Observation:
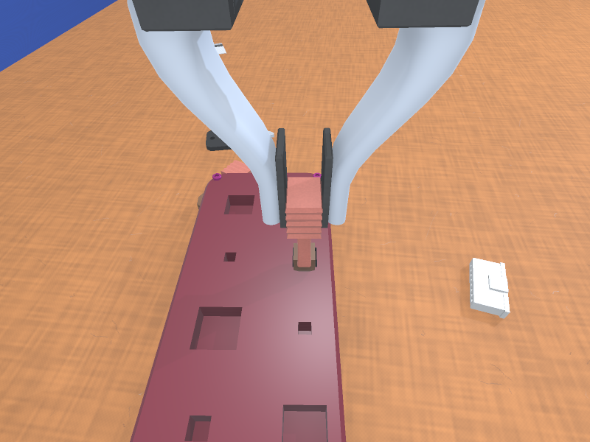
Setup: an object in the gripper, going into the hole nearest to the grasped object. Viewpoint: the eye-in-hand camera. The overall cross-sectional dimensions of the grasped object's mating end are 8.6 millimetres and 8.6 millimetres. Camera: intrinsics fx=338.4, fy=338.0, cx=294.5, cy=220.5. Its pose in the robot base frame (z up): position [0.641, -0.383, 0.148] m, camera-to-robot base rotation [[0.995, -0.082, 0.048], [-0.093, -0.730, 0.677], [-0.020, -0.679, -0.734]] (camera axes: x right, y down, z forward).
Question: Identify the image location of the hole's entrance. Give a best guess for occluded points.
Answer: (304, 256)
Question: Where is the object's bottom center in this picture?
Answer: (304, 266)
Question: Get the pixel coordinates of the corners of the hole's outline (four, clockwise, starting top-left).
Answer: (293, 248), (315, 248), (316, 266), (293, 266)
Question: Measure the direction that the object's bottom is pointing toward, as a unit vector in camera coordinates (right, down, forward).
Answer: [0.02, 0.68, 0.74]
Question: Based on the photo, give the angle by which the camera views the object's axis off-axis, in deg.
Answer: 34.8°
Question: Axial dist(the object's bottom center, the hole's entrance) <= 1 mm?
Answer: Yes
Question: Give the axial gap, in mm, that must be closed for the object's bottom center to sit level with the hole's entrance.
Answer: 0.3 mm
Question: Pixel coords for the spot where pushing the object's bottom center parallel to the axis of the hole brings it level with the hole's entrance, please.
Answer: (304, 267)
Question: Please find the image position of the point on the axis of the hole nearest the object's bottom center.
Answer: (304, 256)
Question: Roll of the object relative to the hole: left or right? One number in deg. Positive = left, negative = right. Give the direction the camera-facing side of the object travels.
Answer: 0.0
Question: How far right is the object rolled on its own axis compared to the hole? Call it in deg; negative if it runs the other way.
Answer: 0.0
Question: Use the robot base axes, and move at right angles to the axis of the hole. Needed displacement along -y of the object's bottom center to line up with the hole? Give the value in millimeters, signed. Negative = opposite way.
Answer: -5.2
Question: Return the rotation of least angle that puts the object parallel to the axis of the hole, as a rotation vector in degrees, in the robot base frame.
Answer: [0, 0, 0]
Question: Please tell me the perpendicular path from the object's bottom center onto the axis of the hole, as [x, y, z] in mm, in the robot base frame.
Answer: [0.7, 5.2, 0.0]
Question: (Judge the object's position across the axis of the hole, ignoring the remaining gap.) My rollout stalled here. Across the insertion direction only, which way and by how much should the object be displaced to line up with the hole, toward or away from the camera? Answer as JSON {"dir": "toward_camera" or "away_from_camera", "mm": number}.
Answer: {"dir": "away_from_camera", "mm": 5.3}
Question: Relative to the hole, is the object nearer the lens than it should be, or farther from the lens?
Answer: Nearer
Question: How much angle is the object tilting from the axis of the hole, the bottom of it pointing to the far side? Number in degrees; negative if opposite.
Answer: 0.3
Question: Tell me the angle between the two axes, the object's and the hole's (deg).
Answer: 0.4°
